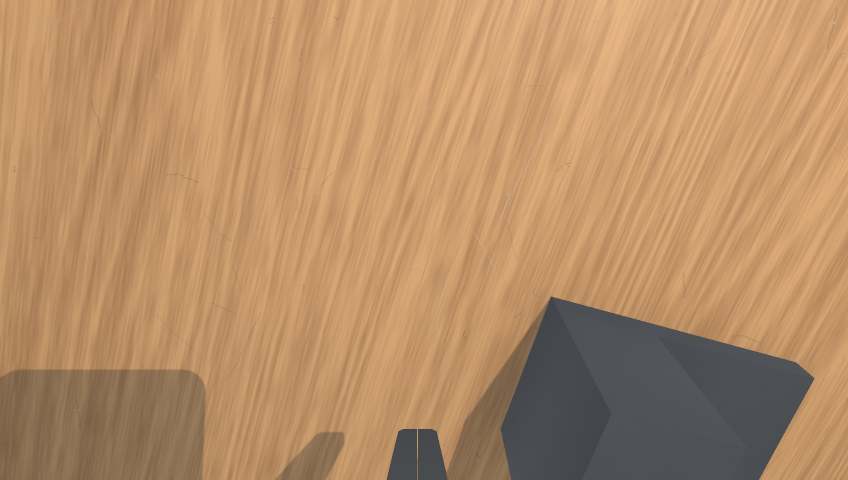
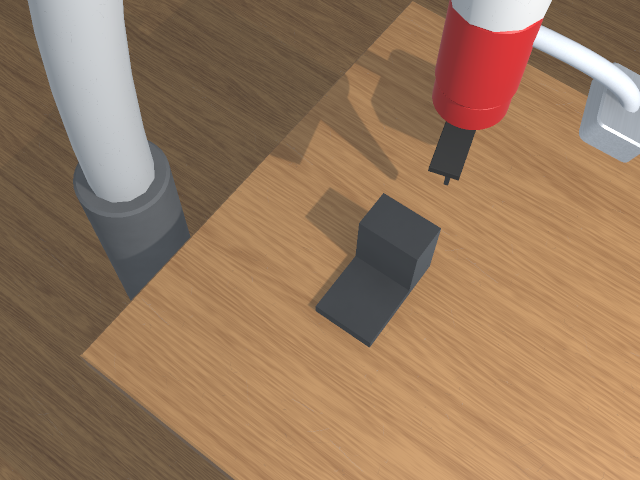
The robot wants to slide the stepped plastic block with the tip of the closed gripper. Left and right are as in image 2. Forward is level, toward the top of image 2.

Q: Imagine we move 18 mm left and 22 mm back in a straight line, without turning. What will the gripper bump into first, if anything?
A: Nothing
